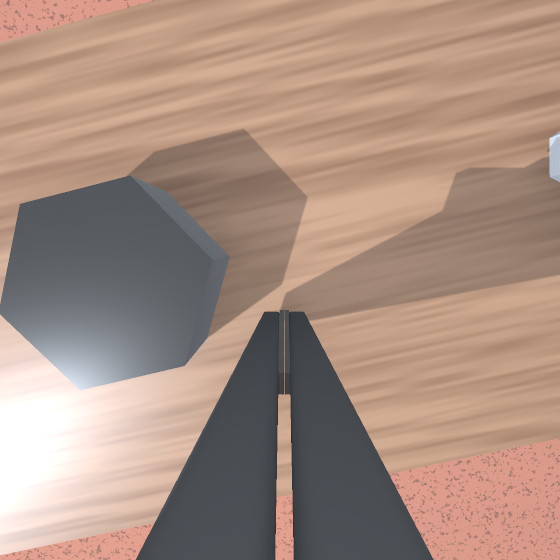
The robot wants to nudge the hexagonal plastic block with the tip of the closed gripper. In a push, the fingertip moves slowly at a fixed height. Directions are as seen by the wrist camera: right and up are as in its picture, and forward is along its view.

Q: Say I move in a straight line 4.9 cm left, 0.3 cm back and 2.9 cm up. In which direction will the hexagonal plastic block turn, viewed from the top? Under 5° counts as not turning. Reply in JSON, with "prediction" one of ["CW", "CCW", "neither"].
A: {"prediction": "CCW"}

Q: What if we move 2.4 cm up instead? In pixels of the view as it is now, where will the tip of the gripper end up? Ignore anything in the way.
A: (284, 259)
